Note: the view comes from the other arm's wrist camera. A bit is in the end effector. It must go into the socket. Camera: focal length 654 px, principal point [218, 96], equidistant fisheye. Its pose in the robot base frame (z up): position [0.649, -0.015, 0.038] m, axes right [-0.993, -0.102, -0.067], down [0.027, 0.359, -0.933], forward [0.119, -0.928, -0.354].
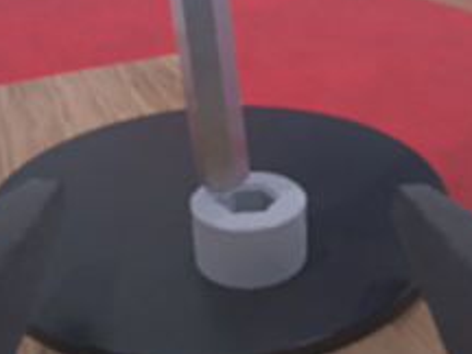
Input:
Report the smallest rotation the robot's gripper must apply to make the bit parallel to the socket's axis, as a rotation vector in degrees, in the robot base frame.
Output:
[1, -3, 0]
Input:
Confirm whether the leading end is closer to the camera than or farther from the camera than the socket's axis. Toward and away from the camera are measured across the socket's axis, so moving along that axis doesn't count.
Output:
Farther
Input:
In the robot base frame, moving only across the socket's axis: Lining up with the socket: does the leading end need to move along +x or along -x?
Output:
-x
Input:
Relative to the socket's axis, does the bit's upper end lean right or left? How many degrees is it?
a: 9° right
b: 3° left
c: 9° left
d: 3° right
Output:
b
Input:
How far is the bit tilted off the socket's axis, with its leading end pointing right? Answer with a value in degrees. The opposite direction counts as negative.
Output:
+3
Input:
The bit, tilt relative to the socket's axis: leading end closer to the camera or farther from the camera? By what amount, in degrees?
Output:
Farther, 1°
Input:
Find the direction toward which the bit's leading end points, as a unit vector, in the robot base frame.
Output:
[-0.05, -0.02, -1.00]
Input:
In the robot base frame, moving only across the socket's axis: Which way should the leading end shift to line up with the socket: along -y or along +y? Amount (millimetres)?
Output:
+y, 2 mm
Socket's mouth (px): [247, 197]
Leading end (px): [223, 182]
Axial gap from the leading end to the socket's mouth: 2 mm
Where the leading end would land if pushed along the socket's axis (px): [224, 192]
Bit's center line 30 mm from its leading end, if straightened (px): [212, 19]
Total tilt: 3°
